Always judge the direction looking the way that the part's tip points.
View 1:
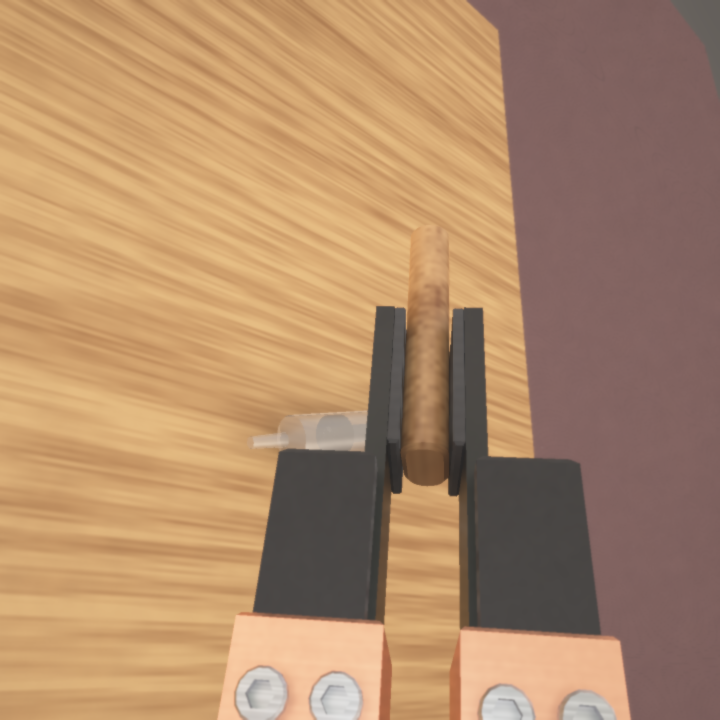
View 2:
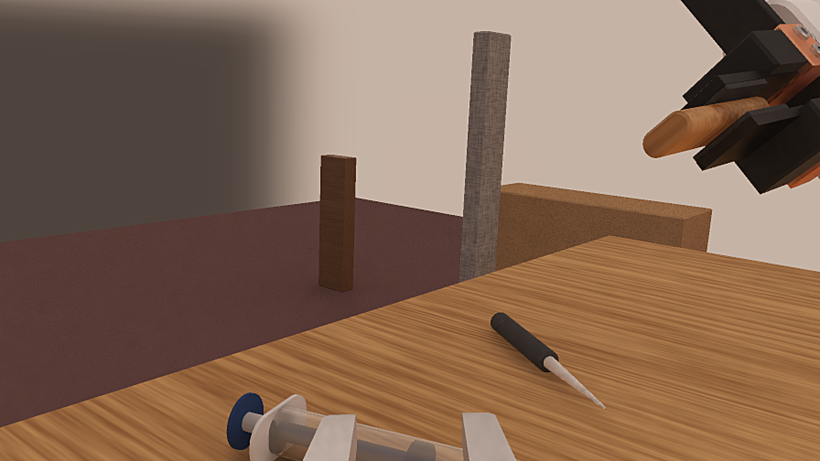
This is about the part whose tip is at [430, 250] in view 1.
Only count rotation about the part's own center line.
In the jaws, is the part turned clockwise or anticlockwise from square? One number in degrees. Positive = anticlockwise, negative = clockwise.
+3
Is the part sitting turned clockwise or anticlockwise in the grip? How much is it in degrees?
3° anticlockwise
